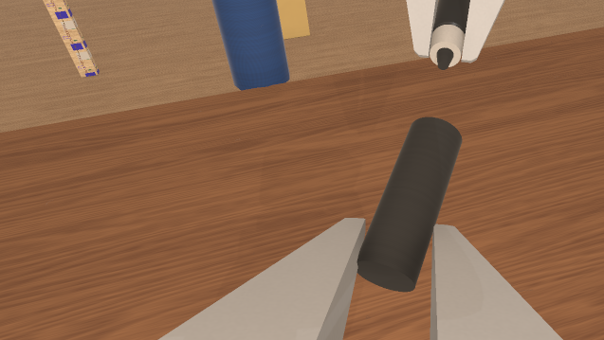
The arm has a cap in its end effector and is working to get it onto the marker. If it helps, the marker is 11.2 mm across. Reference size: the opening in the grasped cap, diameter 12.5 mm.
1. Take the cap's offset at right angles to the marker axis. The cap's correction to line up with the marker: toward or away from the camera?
Away

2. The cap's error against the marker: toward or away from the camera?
Toward

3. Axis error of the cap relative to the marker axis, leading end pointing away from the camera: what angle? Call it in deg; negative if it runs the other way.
-5

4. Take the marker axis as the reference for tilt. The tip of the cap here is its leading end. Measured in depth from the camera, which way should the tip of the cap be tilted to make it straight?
Away from the camera

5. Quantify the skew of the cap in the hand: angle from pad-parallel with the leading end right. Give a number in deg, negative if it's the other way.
14
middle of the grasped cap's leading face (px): (436, 134)
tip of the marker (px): (442, 65)
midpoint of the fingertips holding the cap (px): (399, 227)
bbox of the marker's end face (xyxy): [437, 61, 448, 70]
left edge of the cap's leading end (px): (410, 127)
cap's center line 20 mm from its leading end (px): (414, 194)
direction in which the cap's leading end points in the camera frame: [0.33, -0.79, 0.51]
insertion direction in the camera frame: [0.20, -0.78, 0.59]
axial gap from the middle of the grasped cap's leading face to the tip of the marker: 31.4 mm
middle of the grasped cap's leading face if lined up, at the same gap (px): (428, 138)
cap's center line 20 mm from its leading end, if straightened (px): (424, 194)
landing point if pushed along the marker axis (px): (449, 61)
